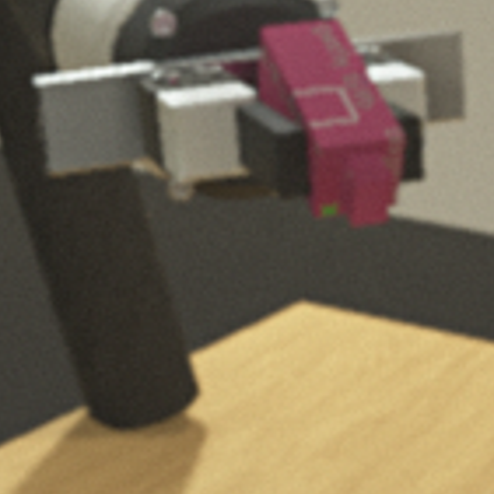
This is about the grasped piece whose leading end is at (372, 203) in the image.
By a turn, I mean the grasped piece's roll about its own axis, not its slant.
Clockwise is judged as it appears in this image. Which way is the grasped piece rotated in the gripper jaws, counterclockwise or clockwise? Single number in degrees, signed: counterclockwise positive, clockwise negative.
0
